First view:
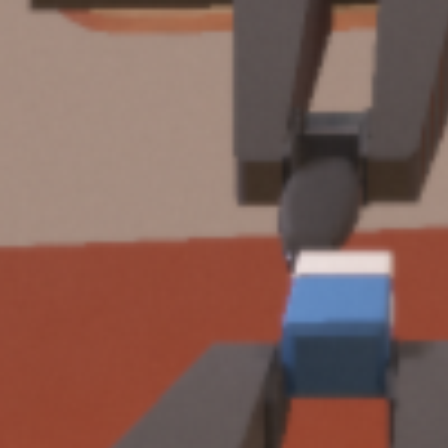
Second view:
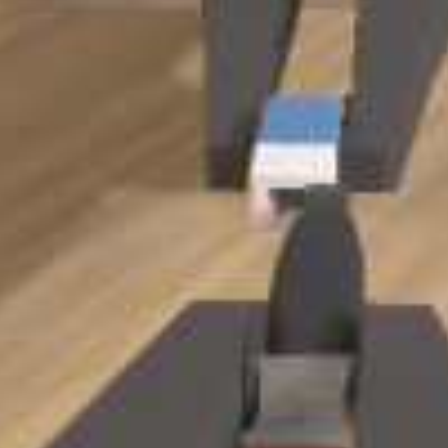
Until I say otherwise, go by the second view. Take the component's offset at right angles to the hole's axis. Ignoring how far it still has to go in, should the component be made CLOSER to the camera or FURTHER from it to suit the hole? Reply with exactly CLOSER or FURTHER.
FURTHER

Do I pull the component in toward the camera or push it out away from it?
Push it out away from the camera, 2.3 mm.

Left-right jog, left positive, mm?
3.8 mm

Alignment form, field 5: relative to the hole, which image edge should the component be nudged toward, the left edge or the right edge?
Left edge
